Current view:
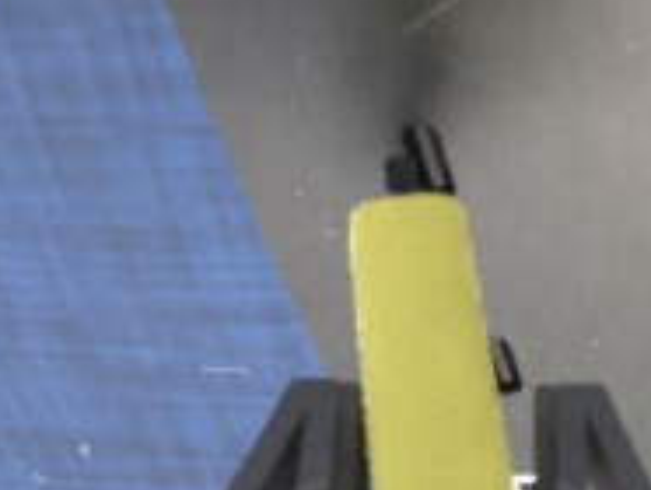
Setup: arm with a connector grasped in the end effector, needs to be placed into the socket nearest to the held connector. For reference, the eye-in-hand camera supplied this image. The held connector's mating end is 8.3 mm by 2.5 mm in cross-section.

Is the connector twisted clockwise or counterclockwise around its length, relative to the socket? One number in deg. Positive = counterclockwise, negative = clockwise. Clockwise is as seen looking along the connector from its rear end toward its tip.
-11
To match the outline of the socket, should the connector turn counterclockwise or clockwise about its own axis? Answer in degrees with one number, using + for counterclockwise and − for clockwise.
11
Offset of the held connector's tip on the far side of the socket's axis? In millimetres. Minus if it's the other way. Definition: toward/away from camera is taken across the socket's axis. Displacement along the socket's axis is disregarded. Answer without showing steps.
0.6
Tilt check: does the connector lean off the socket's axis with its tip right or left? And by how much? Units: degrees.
left, 9°
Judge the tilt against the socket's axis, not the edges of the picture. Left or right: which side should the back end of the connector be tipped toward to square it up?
Left
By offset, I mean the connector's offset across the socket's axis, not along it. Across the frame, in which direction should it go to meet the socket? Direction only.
right
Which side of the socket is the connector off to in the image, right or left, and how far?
Left, 1.9 mm
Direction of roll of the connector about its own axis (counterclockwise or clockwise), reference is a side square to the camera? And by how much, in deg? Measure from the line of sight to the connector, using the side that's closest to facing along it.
clockwise, 2°
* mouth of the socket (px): x=429, y=163
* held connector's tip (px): x=401, y=190
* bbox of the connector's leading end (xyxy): [383, 152, 420, 226]
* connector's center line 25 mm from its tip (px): x=436, y=455
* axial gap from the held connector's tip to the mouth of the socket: 2.7 mm
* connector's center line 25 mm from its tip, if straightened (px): x=374, y=453
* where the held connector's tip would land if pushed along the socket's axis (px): x=404, y=166
